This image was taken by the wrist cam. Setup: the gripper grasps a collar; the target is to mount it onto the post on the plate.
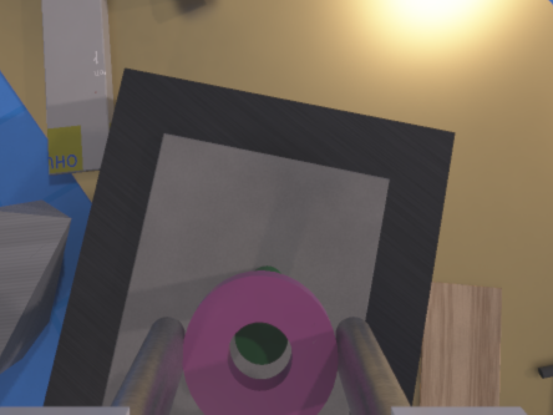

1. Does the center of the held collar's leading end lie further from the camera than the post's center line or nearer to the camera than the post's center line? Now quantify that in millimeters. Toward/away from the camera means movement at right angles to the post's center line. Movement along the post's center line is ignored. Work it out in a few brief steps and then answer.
Leading end at (260, 346), post at (261, 336)
Gap along the axis ≈ 7.0 mm
Pushed straight on, it lands at (261, 336)
Its miss has a component of 0.0 px nearer to the camera
Scale that way ≈ 4.12 px/mm
Offset = 0.0 / 4.12 = 0.0 mm
Final answer: 0.0 mm
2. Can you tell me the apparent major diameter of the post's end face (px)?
56
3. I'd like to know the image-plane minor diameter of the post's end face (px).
53
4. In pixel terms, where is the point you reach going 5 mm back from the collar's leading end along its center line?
(260, 354)
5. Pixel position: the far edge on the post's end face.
(258, 364)
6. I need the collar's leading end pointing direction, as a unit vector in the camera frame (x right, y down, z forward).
[0.03, 0.12, 0.99]
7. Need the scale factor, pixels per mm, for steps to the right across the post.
3.9
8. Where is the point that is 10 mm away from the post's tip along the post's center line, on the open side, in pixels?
(260, 350)
